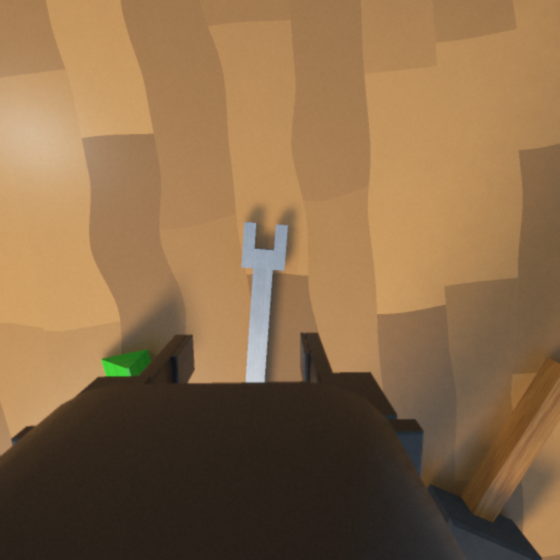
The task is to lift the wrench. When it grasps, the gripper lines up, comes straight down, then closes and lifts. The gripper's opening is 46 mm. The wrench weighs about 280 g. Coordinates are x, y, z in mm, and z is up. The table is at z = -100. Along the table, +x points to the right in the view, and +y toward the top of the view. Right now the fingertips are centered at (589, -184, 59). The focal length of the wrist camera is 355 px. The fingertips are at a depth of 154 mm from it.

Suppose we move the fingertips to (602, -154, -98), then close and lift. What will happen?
A finger hits the wrench on the way in.

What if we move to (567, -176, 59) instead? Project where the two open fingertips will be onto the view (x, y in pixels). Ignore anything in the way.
(142, 334) and (249, 333)

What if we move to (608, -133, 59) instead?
(237, 235) and (348, 234)
